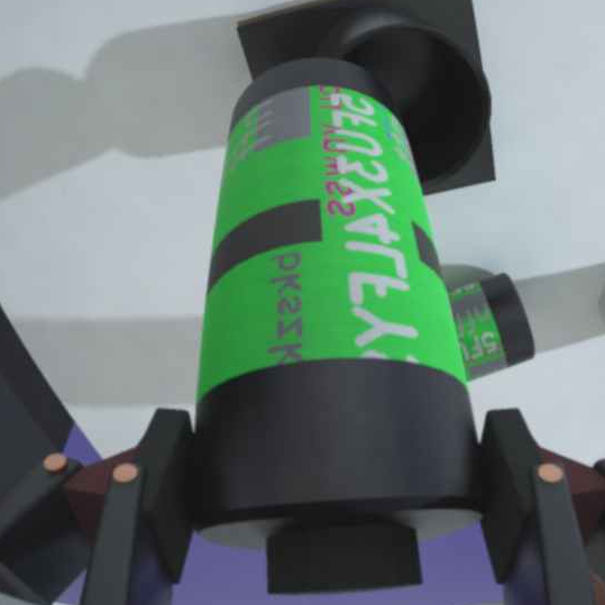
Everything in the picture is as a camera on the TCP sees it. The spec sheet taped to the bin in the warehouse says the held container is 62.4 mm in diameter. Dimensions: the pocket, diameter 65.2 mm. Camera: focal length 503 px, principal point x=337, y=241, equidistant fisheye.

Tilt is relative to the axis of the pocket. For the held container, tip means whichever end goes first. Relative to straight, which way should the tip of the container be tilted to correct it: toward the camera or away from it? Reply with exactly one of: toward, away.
away
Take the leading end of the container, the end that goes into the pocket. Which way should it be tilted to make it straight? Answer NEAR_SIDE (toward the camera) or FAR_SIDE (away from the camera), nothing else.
FAR_SIDE
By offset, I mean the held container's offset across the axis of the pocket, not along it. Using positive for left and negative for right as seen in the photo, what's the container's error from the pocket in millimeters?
+33.8 mm
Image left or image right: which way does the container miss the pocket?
Image left
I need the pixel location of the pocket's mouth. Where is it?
x=403, y=114
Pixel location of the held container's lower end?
x=315, y=129
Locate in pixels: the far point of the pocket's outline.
x=418, y=186
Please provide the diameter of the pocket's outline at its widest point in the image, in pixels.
165 px
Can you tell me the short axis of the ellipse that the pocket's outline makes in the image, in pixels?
155 px
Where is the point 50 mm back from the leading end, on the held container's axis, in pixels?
x=321, y=230
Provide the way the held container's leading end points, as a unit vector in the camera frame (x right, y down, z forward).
[-0.06, -0.75, 0.66]
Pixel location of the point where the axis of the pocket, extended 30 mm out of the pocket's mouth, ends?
x=417, y=141
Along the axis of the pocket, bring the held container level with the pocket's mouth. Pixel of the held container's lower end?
x=316, y=120
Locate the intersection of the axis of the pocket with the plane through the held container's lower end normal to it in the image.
x=408, y=123
